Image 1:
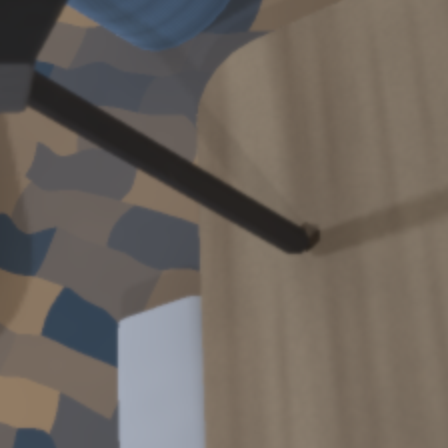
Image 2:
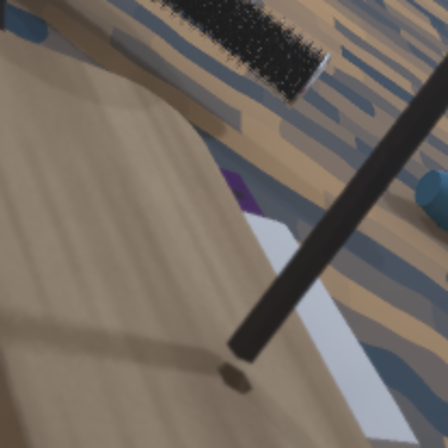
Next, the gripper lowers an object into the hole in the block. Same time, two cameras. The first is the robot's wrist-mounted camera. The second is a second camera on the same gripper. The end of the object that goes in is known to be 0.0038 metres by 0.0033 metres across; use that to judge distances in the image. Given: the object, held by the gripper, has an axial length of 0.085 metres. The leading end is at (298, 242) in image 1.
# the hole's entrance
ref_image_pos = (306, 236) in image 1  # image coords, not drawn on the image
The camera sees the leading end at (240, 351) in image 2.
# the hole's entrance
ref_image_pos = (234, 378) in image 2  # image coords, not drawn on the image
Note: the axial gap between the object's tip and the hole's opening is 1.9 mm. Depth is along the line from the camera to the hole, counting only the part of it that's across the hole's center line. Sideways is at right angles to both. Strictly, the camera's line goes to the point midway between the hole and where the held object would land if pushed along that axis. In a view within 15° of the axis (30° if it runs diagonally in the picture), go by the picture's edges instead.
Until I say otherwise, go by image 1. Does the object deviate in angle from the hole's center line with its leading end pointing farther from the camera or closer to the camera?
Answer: Farther
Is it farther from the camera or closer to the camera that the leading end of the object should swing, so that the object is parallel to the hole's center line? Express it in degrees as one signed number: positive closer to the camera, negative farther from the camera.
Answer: 2
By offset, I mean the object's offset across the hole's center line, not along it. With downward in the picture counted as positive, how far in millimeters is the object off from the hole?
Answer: +1.2 mm
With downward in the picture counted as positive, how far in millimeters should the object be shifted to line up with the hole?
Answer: -1.2 mm
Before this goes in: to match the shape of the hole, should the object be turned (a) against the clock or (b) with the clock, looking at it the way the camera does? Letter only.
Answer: b
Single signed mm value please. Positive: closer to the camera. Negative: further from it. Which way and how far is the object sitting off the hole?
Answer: 1.2
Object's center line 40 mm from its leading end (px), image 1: (84, 119)
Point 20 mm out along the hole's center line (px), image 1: (205, 173)
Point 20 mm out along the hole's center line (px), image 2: (360, 228)
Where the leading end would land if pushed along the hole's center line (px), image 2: (228, 365)
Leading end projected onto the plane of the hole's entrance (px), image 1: (307, 248)
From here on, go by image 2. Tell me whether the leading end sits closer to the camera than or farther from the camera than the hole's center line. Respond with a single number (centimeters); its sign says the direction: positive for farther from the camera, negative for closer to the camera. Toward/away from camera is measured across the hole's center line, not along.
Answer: 0.11
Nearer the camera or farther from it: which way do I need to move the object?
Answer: Nearer the camera.
